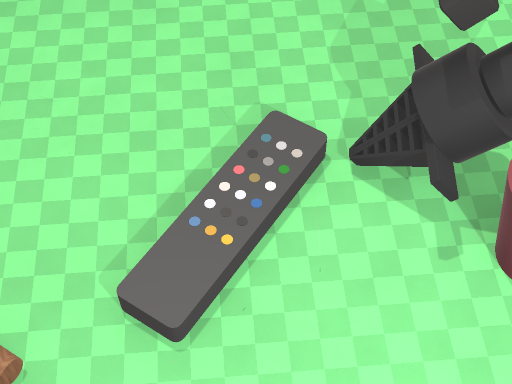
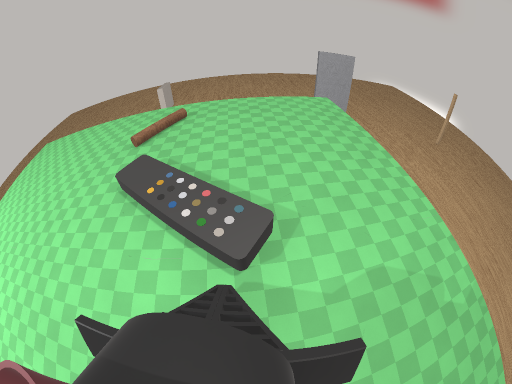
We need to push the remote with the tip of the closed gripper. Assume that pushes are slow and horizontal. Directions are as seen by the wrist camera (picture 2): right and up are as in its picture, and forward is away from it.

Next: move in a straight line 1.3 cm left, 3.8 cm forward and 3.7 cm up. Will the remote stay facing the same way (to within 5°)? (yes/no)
no

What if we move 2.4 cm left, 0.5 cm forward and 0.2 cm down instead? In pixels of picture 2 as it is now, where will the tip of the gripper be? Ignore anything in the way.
(189, 287)

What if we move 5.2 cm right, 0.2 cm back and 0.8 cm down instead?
(309, 301)

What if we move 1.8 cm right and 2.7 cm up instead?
(255, 249)

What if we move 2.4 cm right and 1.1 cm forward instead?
(264, 283)
